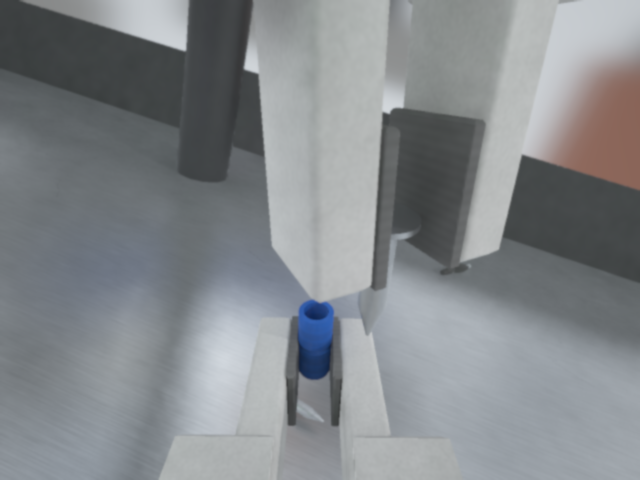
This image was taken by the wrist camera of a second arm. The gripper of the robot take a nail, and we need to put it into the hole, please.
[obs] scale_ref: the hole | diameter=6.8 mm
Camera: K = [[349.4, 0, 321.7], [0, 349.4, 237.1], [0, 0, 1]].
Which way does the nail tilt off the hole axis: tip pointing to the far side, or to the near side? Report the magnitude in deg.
near side, 1°

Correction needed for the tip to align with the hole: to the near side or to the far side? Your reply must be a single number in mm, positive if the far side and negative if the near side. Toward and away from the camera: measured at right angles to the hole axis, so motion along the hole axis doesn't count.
17.1

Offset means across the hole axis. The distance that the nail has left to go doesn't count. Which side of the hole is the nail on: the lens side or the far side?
the lens side

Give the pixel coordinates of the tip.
(367, 334)

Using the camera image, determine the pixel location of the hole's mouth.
(316, 311)

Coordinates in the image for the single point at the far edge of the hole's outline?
(317, 302)

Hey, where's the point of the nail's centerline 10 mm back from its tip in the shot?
(372, 296)

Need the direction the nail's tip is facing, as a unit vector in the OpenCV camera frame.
[-0.03, 0.86, 0.51]

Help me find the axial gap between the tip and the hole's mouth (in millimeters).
11.1 mm

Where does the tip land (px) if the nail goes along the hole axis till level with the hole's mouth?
(362, 369)

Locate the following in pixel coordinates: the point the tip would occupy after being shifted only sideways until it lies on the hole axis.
(317, 278)
